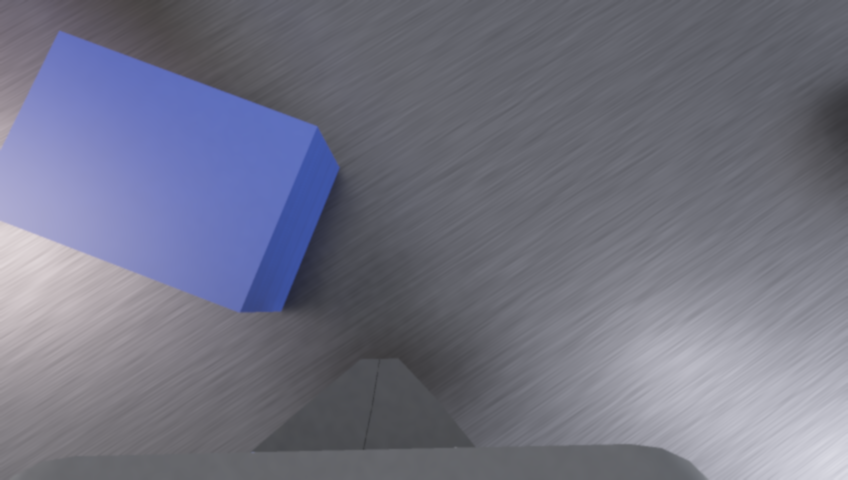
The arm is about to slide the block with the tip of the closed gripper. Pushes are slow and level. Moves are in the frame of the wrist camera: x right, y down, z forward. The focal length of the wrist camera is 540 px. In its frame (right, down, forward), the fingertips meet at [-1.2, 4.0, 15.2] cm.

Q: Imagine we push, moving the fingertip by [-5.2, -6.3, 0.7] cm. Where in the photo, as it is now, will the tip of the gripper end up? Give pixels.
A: [206, 163]

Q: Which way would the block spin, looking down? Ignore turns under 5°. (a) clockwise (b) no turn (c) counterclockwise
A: c

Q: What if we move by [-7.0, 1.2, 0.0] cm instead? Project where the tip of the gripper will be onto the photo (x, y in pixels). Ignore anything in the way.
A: [132, 424]

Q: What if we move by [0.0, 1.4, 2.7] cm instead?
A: [387, 402]
